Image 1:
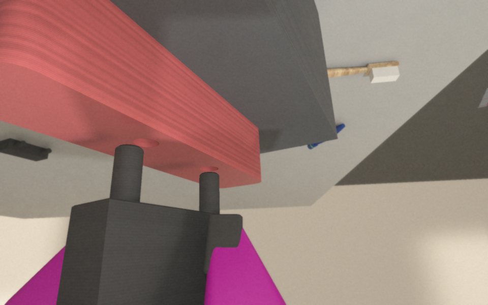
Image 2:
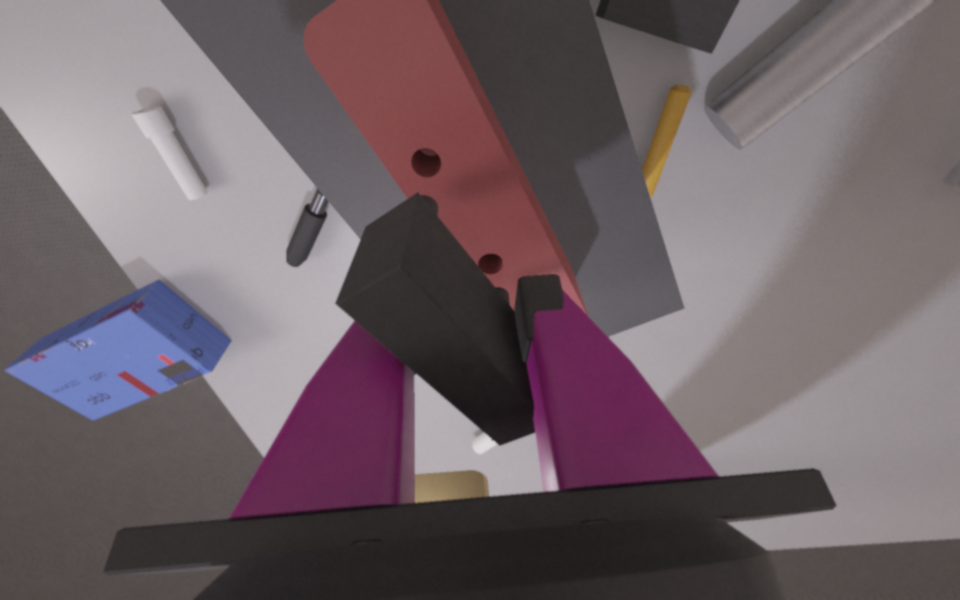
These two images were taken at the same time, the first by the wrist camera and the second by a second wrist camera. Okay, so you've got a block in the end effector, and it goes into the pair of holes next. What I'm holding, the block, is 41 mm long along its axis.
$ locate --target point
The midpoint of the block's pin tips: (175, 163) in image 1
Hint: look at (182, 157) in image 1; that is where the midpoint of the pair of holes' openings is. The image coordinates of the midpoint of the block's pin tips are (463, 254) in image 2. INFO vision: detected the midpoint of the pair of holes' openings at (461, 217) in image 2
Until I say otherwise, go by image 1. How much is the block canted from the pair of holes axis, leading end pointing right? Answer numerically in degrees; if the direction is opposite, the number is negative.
0
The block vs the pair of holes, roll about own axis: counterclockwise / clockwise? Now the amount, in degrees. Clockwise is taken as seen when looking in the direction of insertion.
5° counterclockwise
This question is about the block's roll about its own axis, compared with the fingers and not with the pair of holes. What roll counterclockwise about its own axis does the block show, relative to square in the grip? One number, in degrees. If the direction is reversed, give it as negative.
32
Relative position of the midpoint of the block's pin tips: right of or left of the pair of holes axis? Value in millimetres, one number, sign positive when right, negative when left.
-2.1
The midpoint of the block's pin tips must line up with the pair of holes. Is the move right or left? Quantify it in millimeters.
2.1 mm right
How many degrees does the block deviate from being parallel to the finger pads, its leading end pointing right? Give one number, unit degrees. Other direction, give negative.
-3
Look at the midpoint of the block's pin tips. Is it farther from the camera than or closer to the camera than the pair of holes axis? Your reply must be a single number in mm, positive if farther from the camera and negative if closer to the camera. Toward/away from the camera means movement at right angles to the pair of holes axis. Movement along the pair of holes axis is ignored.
-8.3
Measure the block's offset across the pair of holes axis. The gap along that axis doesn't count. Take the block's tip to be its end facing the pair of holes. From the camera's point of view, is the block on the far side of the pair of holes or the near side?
The near side
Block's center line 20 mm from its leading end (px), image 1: (173, 229)
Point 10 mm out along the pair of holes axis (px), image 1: (181, 186)
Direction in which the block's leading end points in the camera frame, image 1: [-0.04, -0.94, 0.34]
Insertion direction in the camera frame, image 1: [-0.04, -0.94, 0.33]
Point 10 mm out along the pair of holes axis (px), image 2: (460, 237)
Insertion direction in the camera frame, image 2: [-0.02, -0.61, 0.79]
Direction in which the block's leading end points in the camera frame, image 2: [-0.02, -0.62, 0.78]
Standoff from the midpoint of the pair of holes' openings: 4.5 mm
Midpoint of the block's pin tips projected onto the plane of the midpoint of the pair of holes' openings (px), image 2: (463, 245)
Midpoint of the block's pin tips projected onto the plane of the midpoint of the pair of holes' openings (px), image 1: (176, 149)
